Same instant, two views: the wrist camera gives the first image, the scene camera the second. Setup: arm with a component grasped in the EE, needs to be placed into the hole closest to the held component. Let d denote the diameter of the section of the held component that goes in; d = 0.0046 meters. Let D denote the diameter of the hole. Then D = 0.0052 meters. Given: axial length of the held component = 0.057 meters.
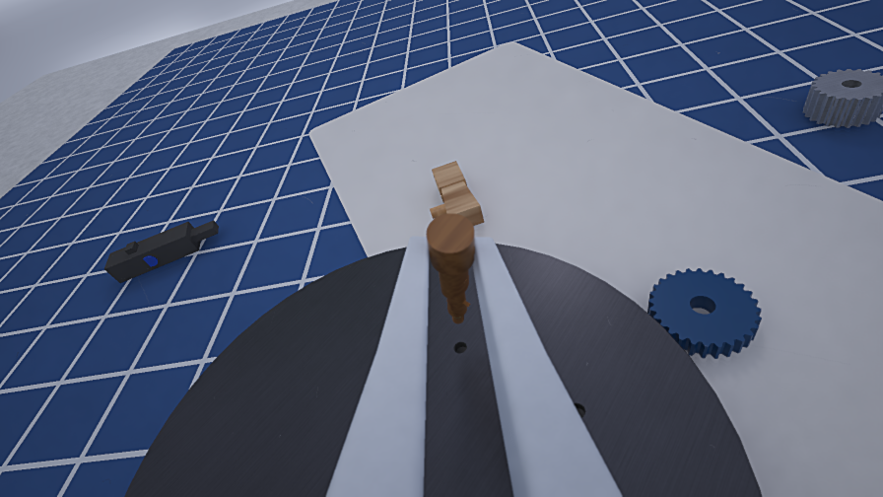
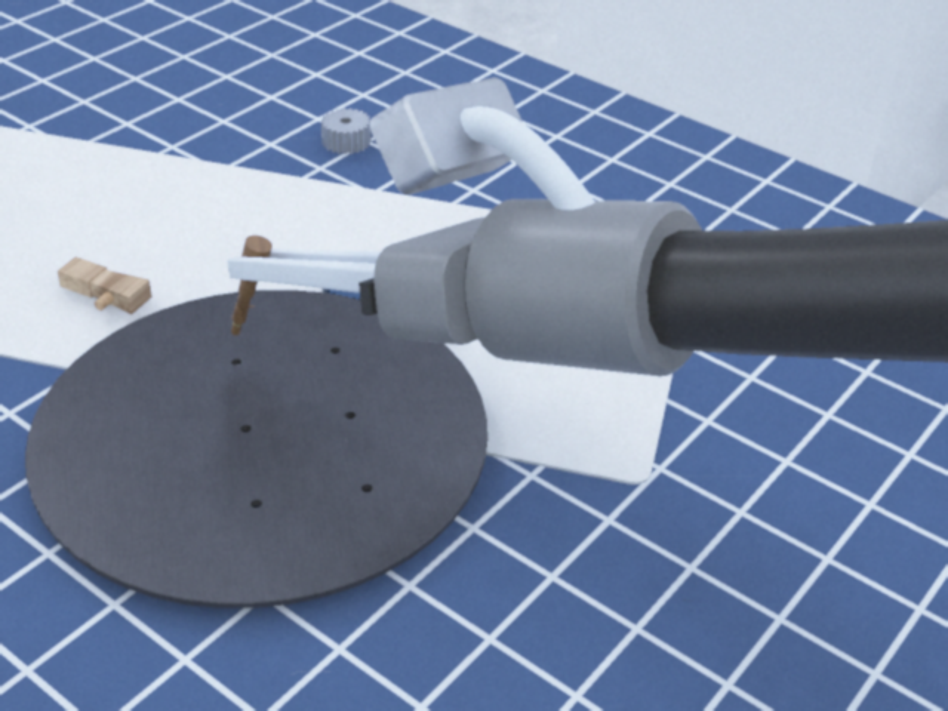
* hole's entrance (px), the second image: (236, 362)
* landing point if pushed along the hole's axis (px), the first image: (466, 342)
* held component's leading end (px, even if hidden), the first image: (458, 319)

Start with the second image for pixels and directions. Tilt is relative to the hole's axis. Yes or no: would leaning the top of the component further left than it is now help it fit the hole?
yes

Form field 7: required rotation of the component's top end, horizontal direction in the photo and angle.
Left, 16°

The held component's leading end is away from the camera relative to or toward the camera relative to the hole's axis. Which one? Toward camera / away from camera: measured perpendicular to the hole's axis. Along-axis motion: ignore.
away

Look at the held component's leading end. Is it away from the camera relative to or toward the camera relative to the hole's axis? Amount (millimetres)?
away, 3.4 mm
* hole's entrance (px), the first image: (460, 347)
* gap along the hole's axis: 15.8 mm
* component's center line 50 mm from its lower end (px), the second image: (255, 255)
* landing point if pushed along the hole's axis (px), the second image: (237, 357)

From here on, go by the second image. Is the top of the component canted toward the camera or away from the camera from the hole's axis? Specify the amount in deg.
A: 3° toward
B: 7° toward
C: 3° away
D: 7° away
A
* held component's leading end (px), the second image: (235, 333)

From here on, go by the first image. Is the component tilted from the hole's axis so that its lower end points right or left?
left

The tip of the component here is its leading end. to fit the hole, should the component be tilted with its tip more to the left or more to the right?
right
